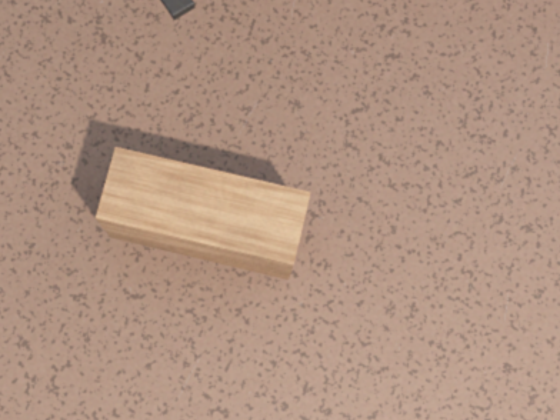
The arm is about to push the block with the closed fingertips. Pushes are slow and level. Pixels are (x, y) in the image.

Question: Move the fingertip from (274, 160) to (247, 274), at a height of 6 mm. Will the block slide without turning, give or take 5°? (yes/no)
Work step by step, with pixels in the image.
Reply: In the image, it goes mostly down.
The center of mass is at (205, 216). Projected to the push's height, it's at (206, 224).
The push's line passes right of the center of mass.
Pushing down, right of the center of mass, turns it clockwise.
Answer: no
